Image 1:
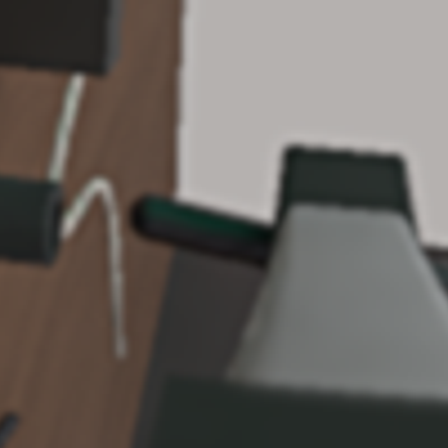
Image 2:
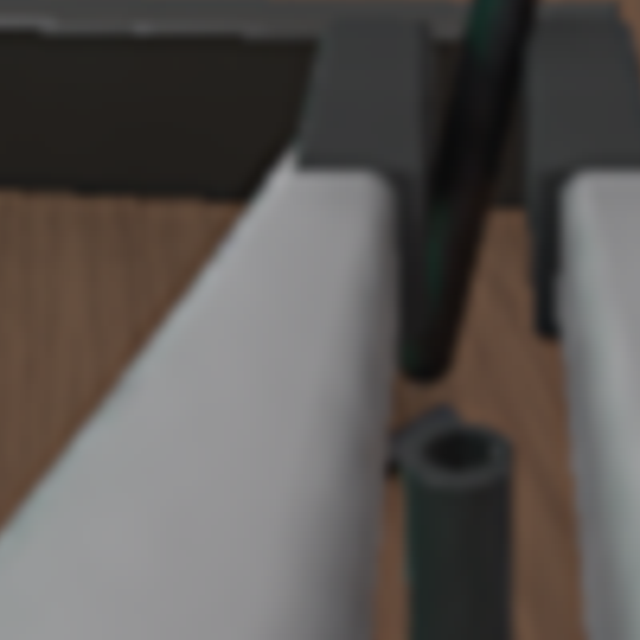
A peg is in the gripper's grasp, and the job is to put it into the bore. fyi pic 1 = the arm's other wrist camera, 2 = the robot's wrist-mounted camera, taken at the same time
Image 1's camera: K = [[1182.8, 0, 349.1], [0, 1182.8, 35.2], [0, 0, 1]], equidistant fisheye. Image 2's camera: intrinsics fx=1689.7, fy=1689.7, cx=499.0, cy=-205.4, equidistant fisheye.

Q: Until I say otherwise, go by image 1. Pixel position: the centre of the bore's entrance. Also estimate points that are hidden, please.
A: [57, 224]

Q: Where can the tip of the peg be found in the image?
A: [127, 211]

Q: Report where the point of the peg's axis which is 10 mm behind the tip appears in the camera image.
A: [199, 229]

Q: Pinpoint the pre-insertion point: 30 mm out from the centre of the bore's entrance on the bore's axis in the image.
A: [274, 247]

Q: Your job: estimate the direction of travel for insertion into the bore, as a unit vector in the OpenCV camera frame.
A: [-0.99, -0.09, -0.04]

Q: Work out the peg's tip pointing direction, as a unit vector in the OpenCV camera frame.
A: [-0.94, -0.26, -0.21]

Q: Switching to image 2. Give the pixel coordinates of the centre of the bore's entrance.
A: [458, 450]

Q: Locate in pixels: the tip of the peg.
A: [417, 382]

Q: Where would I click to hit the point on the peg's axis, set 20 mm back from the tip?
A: [458, 205]

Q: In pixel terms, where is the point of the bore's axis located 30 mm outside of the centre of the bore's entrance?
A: [455, 204]

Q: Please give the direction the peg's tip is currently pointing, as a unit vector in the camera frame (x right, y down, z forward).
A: [-0.21, 0.97, 0.11]

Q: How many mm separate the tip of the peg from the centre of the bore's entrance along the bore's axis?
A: 10 mm

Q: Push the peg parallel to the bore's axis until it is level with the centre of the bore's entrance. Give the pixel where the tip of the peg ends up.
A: [419, 460]

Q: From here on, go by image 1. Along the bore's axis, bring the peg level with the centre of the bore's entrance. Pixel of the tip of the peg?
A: [54, 203]

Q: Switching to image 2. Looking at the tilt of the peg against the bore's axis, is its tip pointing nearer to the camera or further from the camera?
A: Nearer

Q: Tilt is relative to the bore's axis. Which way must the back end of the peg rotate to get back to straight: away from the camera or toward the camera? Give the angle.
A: Toward the camera, 7°

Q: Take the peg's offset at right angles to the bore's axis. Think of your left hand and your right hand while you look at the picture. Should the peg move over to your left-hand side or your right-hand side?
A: It should move over to the right-hand side.

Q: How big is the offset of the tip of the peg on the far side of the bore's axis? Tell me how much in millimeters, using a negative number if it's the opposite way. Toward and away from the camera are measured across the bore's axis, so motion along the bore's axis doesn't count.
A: -2

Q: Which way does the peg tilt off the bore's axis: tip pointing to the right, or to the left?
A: Left

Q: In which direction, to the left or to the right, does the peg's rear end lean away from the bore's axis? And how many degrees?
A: 12° right
